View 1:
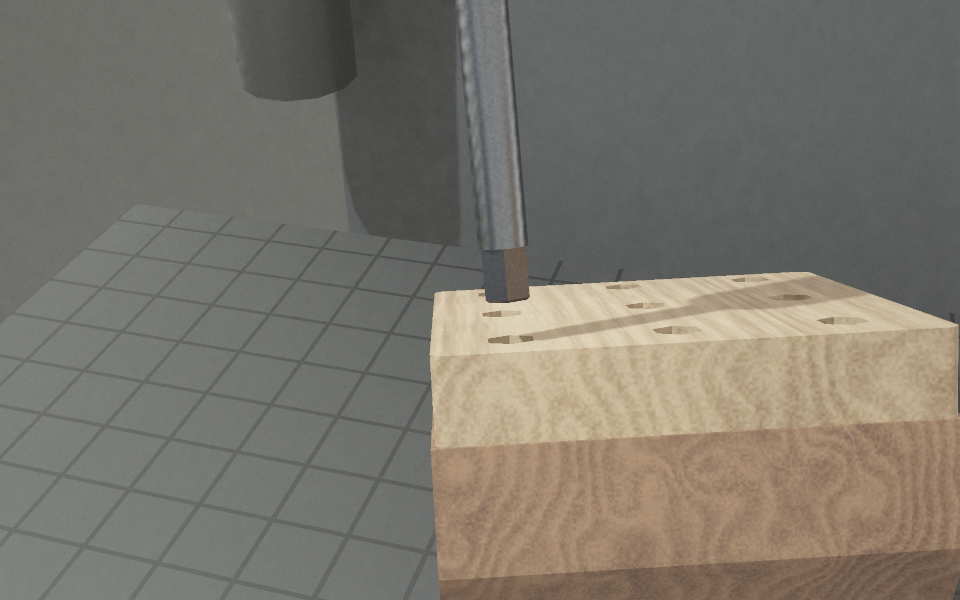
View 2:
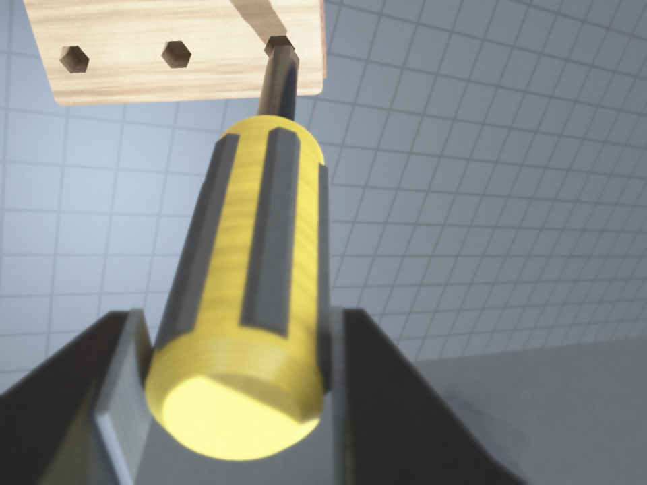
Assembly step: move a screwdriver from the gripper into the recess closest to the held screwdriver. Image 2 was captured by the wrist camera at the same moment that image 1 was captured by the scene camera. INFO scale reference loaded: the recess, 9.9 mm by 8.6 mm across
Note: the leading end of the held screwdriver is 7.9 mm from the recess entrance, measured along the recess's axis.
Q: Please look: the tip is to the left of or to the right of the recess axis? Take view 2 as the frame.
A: right
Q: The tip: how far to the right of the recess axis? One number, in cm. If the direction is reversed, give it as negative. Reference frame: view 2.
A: 0.19
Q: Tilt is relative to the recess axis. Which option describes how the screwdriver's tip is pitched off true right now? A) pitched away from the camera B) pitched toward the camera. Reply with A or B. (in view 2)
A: B
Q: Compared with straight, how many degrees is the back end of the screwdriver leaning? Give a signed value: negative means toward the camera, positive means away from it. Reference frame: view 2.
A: +2°
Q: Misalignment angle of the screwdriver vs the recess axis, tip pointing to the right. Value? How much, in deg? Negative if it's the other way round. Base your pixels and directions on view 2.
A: -1
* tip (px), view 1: [507, 299]
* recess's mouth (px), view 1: [510, 339]
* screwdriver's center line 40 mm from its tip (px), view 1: [488, 82]
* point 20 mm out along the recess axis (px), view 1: [505, 234]
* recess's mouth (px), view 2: [279, 49]
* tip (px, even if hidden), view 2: [283, 58]
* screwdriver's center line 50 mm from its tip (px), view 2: [273, 134]
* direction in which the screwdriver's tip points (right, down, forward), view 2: [0.00, -0.60, 0.80]
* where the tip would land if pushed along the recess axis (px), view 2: [285, 50]
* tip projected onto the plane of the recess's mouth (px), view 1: [509, 341]
